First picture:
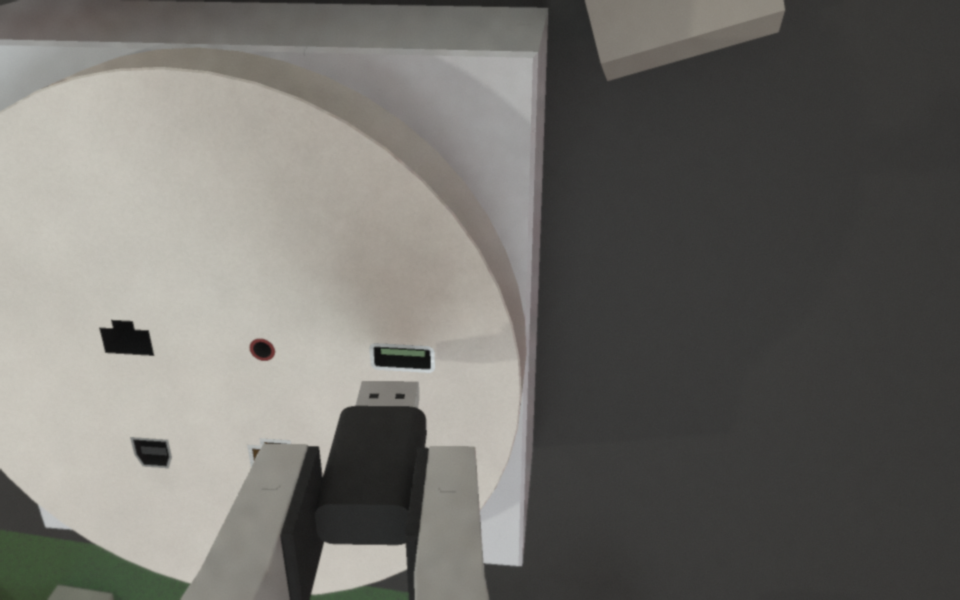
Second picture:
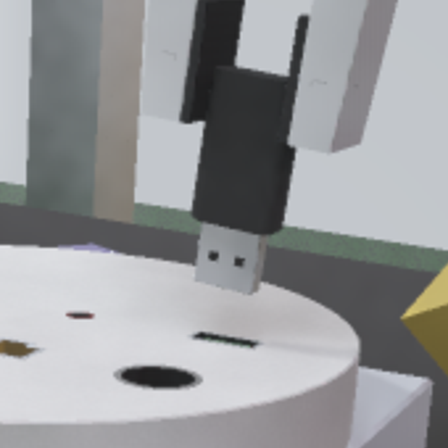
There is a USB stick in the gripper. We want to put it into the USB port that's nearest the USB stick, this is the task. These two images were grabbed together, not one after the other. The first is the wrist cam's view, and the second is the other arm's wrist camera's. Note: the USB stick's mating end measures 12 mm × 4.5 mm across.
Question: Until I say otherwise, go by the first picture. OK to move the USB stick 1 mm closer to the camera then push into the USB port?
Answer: Not yet. Swing the USB stick's back end 5° left, pivoting on its leading end. Then make that move, and slide it straight in.
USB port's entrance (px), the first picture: (402, 358)
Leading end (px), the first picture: (390, 389)
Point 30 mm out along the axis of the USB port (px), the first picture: (372, 442)
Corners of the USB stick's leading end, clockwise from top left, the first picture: (361, 380), (419, 380), (419, 398), (362, 397)
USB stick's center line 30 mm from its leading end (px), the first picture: (371, 485)
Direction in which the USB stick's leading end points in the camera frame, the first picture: [0.02, -0.48, 0.88]
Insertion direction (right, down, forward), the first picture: [0.11, -0.47, 0.88]
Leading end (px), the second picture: (226, 286)
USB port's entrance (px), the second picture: (225, 340)
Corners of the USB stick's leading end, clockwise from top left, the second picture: (192, 281), (202, 277), (259, 291), (250, 295)
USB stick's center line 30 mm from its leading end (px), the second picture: (251, 128)
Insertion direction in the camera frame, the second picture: [-0.05, 0.95, 0.32]
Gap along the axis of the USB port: 11 mm
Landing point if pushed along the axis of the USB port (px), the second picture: (221, 340)
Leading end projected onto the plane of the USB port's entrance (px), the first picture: (400, 361)
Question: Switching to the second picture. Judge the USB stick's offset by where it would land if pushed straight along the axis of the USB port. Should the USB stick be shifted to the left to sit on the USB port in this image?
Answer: No
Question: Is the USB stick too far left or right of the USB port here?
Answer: left
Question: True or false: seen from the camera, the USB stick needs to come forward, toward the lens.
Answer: False
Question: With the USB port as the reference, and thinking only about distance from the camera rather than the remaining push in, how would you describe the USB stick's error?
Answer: Closer to the camera than the target
